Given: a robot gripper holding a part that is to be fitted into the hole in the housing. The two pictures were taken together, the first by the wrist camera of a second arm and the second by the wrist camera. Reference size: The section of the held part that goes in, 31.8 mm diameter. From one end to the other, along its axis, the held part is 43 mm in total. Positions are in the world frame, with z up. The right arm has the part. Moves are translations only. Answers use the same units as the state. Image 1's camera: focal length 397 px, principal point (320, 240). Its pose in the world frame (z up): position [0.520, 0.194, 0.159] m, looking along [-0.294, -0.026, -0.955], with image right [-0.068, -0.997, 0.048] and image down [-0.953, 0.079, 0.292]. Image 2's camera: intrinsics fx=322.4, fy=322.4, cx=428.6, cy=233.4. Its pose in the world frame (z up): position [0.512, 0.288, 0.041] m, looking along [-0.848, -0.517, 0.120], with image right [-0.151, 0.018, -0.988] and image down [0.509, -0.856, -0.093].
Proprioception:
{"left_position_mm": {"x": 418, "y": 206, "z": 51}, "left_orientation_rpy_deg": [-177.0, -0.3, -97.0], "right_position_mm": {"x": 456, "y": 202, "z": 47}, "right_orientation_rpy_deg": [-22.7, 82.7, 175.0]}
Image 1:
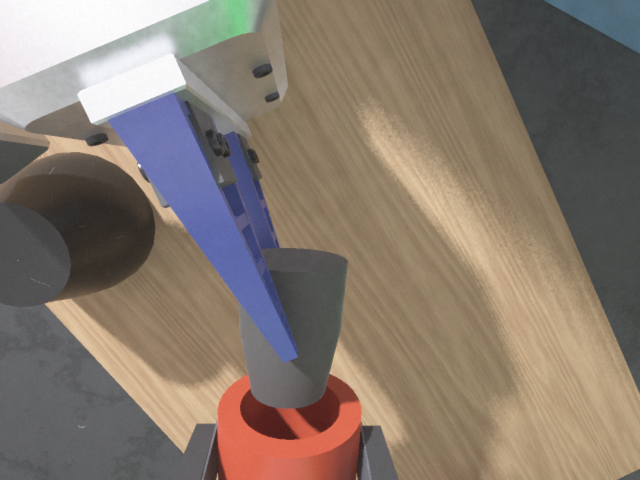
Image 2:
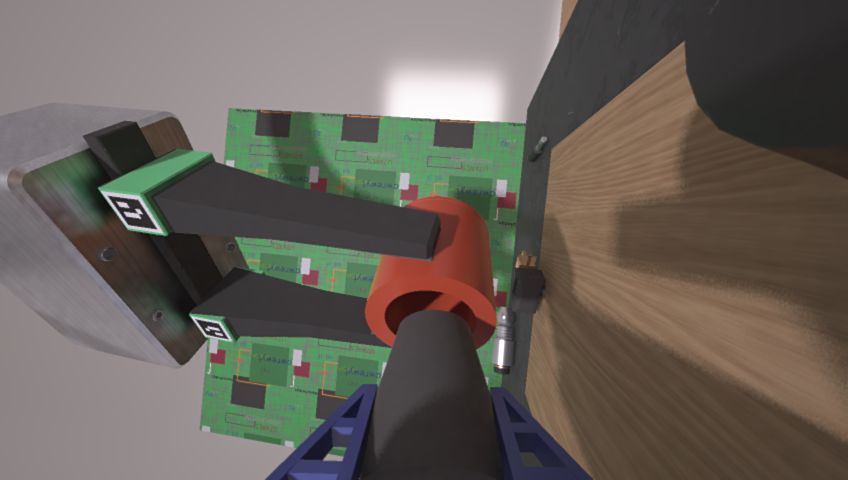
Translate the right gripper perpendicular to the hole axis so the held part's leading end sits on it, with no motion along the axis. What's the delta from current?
{"x": 0, "y": -1, "z": 2}
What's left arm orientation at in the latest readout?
[-177.0, -0.3, -97.0]
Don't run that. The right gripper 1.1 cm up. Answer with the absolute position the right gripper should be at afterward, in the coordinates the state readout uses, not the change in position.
{"x": 456, "y": 202, "z": 58}
